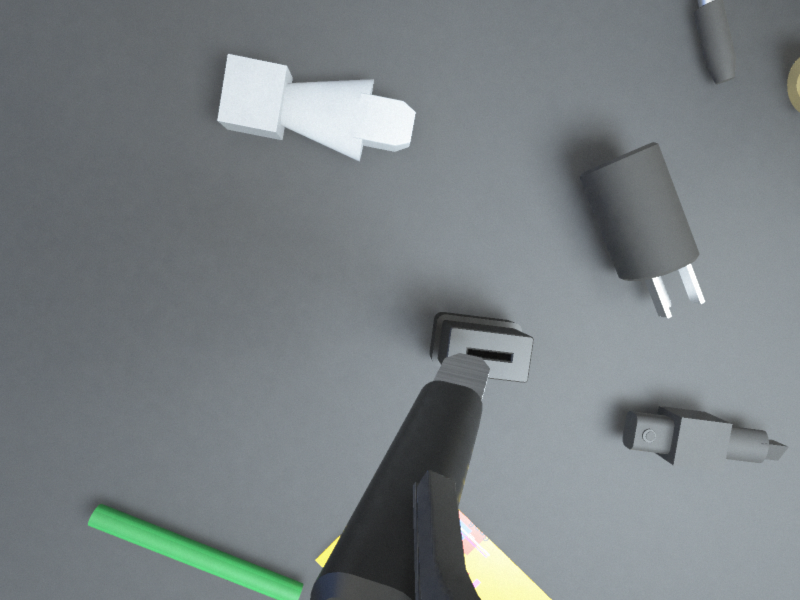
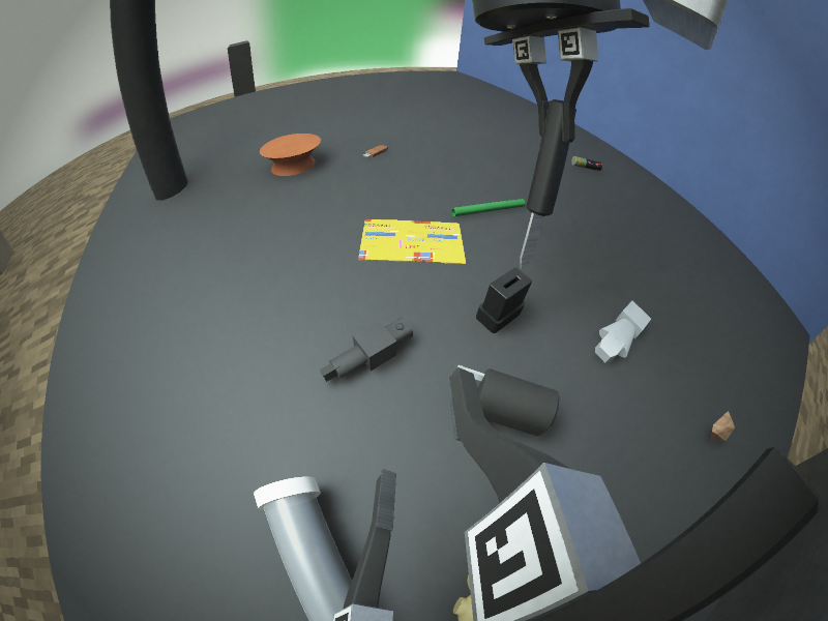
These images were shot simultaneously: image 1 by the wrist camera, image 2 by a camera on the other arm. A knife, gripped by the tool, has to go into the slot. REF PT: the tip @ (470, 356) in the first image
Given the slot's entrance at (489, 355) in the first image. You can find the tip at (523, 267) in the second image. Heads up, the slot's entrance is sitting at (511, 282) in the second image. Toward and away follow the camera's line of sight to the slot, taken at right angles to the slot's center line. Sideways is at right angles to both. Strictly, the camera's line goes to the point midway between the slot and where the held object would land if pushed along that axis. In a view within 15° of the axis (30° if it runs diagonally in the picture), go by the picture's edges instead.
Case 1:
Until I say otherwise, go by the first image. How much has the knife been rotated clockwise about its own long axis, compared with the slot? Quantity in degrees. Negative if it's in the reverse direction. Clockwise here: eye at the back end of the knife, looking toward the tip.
2
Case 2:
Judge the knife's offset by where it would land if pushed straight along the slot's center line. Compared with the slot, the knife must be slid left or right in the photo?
Right
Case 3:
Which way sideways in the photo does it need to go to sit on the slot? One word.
right
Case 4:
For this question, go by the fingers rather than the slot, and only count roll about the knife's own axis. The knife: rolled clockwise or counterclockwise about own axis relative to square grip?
counterclockwise
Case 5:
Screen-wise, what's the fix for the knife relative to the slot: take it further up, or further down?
Take it further down on the screen.
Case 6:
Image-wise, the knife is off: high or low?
High
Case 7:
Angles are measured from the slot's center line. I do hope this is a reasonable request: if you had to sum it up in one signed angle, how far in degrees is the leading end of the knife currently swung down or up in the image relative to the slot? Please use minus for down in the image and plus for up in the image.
+10°
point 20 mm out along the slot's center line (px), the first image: (503, 366)
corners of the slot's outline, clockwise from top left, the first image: (468, 348), (512, 354), (511, 361), (467, 356)
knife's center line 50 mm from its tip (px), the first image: (440, 432)
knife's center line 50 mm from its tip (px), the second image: (543, 191)
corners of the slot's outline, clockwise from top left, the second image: (503, 285), (517, 276), (520, 278), (506, 288)
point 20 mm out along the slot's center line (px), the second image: (520, 259)
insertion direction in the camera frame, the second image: [-0.07, 0.63, 0.78]
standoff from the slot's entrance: 0.009 m
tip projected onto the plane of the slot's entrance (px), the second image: (519, 277)
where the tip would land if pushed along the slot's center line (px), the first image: (466, 351)
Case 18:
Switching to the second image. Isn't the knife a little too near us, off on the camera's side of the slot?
No
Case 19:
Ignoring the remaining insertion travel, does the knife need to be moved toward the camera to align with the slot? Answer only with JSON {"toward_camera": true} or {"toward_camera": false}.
{"toward_camera": true}
